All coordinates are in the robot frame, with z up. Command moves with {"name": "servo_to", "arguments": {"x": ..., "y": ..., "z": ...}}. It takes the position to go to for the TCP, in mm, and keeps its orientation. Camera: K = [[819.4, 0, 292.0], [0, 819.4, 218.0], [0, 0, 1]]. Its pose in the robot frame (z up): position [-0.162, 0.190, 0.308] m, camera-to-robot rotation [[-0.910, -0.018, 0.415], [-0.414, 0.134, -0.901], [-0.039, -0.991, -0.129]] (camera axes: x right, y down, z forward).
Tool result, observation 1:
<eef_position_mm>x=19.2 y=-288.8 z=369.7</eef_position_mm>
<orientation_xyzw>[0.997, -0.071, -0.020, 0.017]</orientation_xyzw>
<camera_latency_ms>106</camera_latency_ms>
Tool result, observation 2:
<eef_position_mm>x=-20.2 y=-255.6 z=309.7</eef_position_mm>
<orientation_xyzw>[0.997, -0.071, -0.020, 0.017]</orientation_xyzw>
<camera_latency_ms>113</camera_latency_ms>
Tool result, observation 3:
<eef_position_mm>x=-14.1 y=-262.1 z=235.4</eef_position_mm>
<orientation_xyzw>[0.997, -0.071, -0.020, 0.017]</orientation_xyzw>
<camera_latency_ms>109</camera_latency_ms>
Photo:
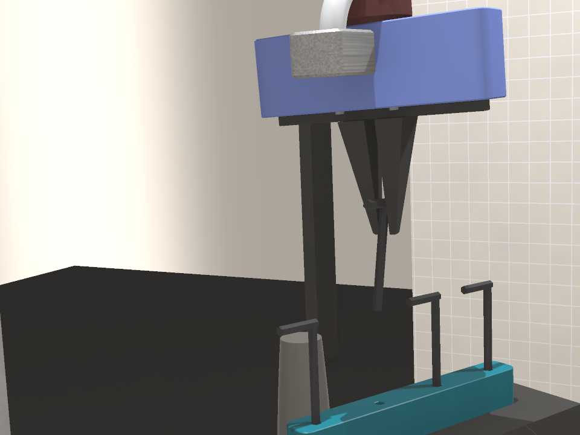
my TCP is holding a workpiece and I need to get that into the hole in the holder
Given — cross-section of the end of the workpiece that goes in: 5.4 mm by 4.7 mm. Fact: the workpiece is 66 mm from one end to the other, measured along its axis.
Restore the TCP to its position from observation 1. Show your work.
Now at x=-14.1 y=-262.1 z=235.4
Move by x=33.3 y=-26.7 z=134.3
x: -14.1 + 33.3 = 19.2
y: -262.1 - 26.7 = -288.8
z: 235.4 + 134.3 = 369.7
Final answer: {"name": "servo_to", "arguments": {"x": 19.2, "y": -288.8, "z": 369.7}}
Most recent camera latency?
109 ms
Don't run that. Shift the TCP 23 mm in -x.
{"name": "servo_to", "arguments": {"x": -37.1, "y": -262.1, "z": 235.4}}
